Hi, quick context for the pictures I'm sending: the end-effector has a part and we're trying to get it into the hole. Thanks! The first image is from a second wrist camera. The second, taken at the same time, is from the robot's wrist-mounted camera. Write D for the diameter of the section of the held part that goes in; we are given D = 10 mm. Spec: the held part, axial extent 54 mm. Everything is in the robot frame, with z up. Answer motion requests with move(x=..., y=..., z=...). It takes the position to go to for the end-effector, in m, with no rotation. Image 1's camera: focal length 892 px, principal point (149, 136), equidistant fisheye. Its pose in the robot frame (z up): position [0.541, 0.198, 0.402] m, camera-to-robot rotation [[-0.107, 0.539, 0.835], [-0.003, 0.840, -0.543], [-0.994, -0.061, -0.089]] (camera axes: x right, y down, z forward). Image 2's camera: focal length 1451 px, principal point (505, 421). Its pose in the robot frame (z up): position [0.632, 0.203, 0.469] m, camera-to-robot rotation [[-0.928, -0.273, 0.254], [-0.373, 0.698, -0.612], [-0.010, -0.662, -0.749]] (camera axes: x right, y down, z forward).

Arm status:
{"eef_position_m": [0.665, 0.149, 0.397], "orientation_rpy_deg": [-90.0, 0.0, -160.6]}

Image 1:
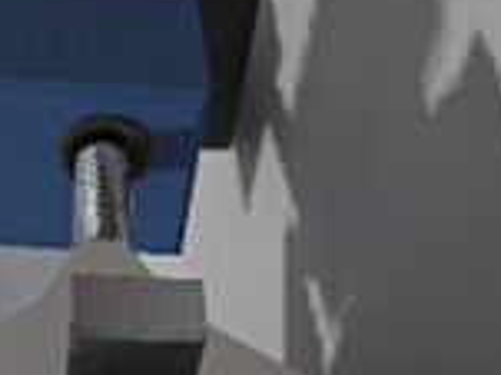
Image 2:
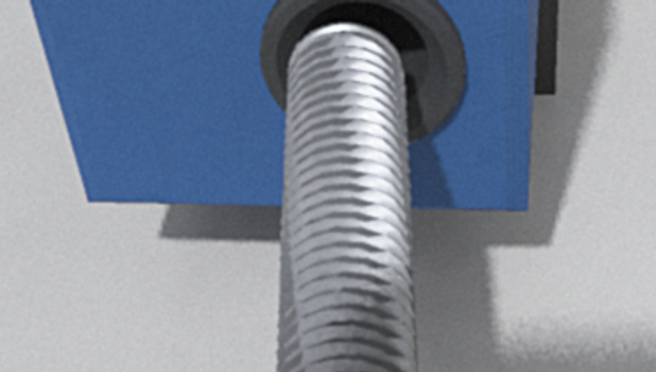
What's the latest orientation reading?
[-90.0, 0.0, -160.6]

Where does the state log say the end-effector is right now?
[0.665, 0.149, 0.397]

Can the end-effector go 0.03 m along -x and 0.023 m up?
move(x=0.635, y=0.149, z=0.420)
